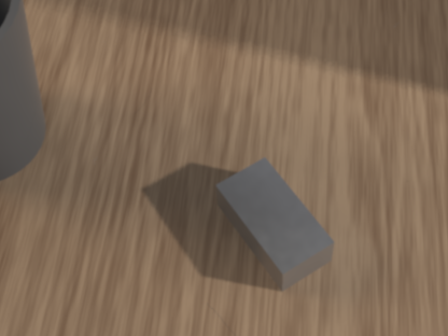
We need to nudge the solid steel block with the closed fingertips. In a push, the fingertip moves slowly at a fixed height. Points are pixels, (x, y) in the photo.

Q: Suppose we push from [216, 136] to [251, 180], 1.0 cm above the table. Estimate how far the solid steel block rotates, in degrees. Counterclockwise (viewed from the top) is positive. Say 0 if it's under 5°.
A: 0
